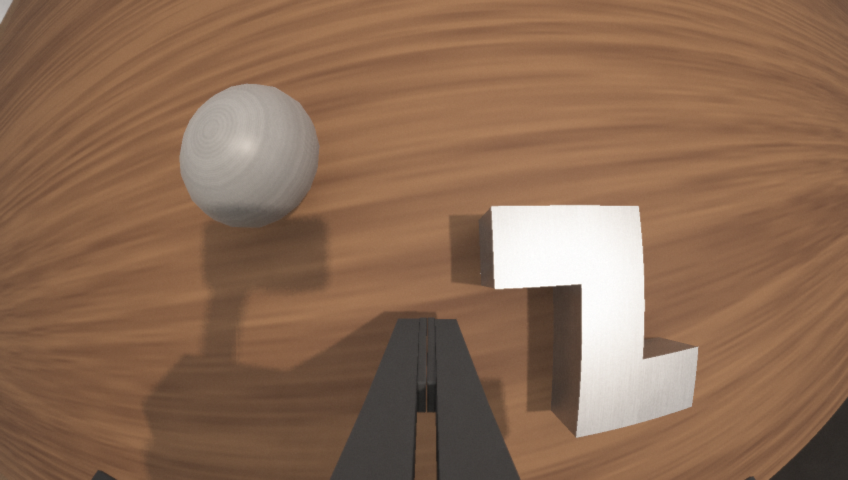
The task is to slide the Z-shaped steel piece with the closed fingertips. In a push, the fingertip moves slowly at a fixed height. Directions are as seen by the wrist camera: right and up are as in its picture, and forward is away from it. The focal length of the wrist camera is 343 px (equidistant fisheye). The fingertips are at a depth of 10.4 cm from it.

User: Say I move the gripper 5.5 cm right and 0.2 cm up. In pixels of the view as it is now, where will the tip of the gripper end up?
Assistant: (591, 317)

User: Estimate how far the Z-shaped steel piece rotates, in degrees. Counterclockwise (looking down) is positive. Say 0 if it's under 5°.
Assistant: 0

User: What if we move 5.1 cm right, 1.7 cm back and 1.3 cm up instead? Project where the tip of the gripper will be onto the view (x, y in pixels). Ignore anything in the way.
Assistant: (606, 292)

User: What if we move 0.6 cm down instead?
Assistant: (427, 348)

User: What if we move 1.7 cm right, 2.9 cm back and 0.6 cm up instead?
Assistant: (504, 339)

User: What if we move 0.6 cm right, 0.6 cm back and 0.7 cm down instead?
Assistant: (447, 359)

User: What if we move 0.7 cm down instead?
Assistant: (427, 353)

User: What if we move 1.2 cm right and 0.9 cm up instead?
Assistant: (467, 302)
